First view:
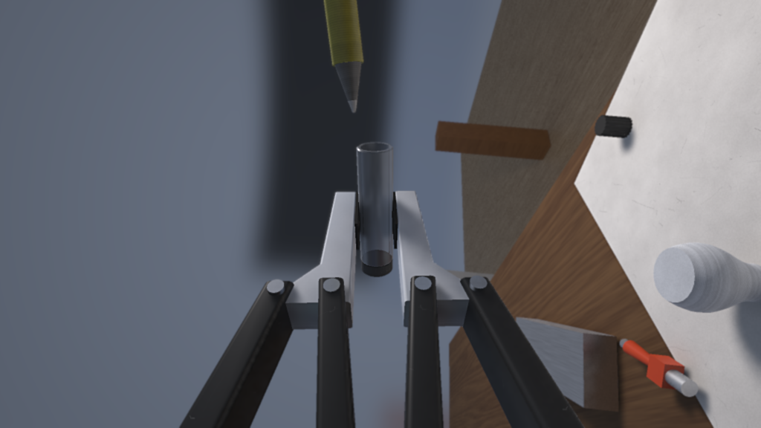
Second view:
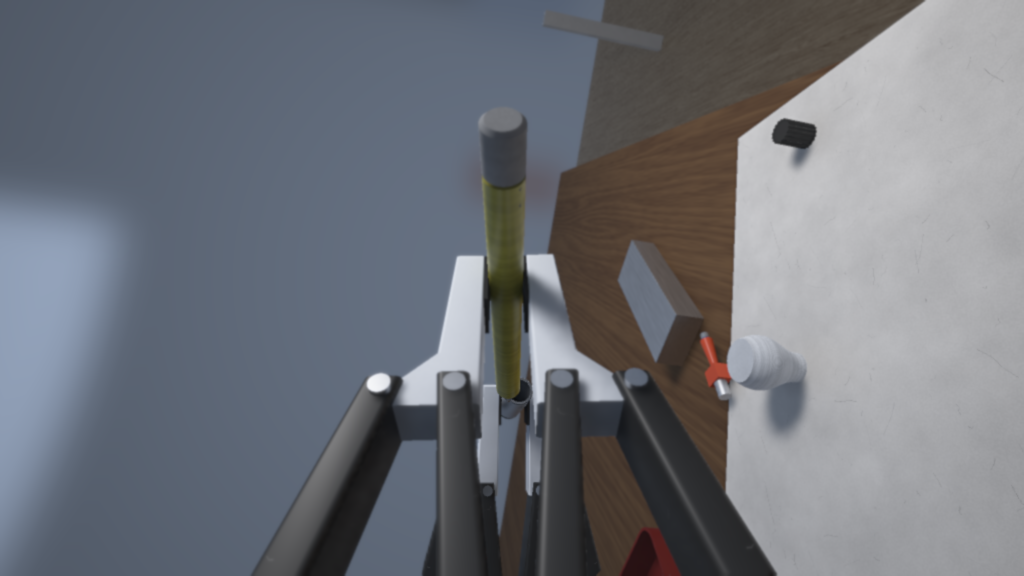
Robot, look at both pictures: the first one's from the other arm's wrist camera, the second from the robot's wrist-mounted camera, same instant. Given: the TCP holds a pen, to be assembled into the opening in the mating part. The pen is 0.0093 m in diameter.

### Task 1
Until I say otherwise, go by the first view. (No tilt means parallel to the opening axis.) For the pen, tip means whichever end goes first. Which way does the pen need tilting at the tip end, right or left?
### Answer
Left
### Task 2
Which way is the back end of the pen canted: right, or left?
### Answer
It's canted left.
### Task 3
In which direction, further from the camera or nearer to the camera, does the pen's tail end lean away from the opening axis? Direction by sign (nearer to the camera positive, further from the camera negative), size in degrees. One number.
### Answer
-12.9
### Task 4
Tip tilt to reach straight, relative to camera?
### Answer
12.9° away from the camera.
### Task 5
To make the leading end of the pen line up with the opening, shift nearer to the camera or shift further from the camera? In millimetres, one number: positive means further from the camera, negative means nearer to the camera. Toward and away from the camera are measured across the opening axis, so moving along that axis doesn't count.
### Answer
6.5
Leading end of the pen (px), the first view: [354, 112]
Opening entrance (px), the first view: [374, 146]
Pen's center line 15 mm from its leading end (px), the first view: [347, 60]
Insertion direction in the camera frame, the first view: [0.01, 0.90, 0.43]
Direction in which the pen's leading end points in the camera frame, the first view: [0.11, 0.97, 0.22]
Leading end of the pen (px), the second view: [508, 401]
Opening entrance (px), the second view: [519, 390]
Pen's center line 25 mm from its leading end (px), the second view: [507, 375]
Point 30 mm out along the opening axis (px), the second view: [528, 376]
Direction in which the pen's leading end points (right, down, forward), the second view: [0.00, 0.58, 0.81]
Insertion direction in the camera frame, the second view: [-0.10, 0.39, 0.92]
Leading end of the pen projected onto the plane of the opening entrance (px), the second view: [505, 405]
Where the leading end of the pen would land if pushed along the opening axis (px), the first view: [355, 152]
